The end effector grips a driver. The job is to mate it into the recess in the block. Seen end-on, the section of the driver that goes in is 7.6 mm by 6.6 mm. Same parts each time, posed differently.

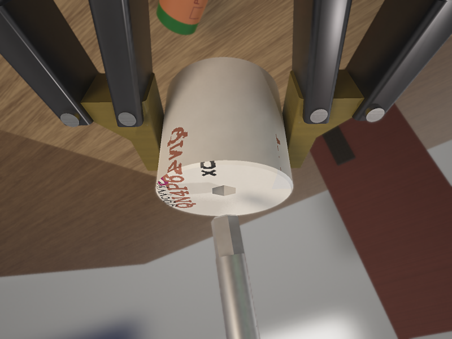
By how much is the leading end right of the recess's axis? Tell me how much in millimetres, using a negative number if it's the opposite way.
0

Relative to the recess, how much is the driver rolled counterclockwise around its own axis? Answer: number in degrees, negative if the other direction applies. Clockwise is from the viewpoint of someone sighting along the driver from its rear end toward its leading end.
-12

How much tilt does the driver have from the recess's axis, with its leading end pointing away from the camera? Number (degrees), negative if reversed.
-5
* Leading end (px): (224, 217)
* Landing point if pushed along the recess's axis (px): (223, 188)

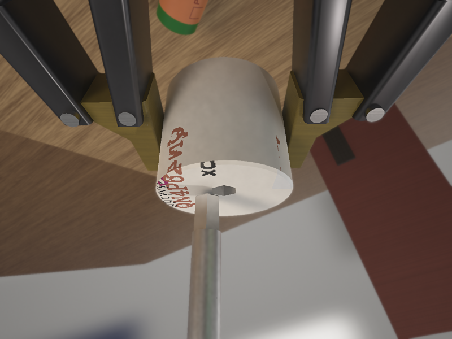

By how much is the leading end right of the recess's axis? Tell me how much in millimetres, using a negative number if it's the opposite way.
-5

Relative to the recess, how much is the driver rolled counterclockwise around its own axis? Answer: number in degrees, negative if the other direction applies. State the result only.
-2

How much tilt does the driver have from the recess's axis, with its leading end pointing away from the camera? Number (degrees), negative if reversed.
0
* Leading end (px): (207, 197)
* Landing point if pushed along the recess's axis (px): (207, 191)

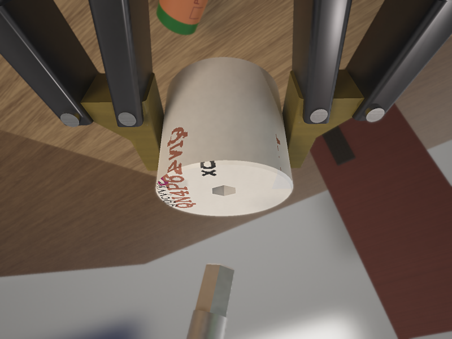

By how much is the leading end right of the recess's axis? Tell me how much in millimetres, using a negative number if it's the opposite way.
-1

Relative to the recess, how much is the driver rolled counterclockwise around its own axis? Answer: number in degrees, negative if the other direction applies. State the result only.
0

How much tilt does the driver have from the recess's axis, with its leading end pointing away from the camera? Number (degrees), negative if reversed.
7
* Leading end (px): (220, 267)
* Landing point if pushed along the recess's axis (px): (220, 185)

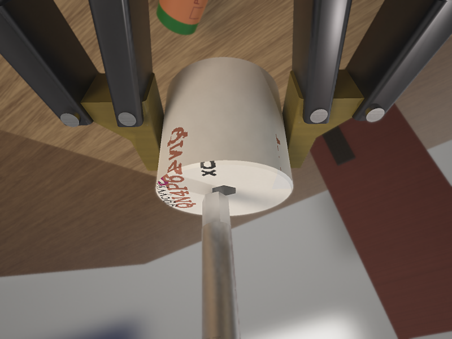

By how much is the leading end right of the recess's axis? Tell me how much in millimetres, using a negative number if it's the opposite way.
-3

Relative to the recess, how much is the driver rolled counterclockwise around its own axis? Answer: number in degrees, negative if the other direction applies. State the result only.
-17

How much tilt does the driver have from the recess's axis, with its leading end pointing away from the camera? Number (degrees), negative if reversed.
15
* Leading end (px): (215, 198)
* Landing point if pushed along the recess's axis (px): (215, 191)

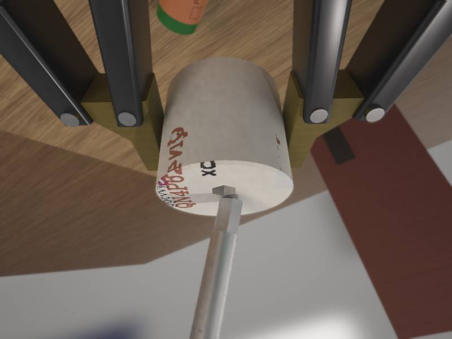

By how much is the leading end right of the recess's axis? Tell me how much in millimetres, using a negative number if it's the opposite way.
2

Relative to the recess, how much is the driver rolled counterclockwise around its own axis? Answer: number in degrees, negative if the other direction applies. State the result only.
-9

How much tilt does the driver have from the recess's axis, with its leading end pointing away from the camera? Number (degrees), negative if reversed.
-8
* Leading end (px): (231, 199)
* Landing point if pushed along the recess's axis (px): (231, 196)

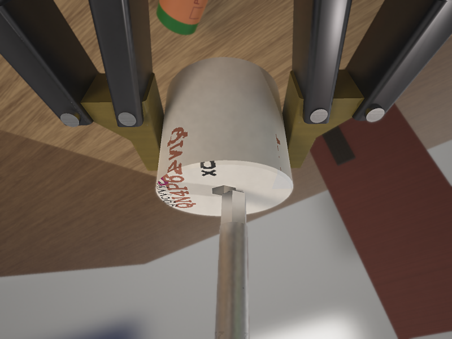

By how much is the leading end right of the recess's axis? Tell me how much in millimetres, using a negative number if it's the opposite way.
3

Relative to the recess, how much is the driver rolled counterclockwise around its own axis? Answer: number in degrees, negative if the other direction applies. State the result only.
9

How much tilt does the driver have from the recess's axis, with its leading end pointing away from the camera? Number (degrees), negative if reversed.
7
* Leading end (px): (234, 195)
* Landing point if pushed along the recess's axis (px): (234, 193)

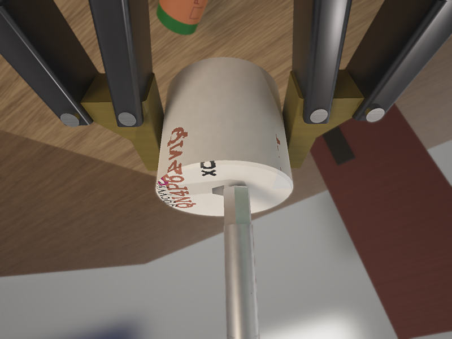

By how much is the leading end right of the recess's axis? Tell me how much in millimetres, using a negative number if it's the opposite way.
4

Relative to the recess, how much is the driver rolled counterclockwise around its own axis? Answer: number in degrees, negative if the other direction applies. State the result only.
12

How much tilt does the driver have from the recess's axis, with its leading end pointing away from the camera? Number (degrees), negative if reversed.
-10
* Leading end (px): (236, 188)
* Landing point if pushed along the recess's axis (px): (236, 184)

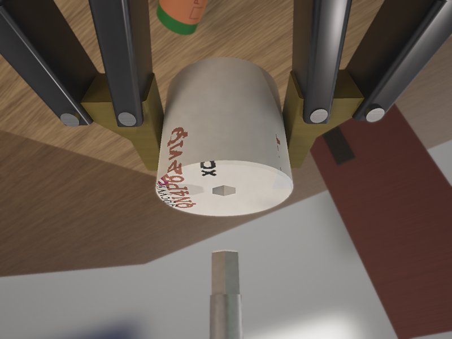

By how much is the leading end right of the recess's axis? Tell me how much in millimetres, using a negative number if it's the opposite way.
0

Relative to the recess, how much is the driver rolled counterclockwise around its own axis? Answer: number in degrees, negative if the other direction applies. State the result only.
0

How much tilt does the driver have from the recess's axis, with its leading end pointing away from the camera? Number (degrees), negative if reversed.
0
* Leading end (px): (224, 251)
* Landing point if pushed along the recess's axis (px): (223, 190)
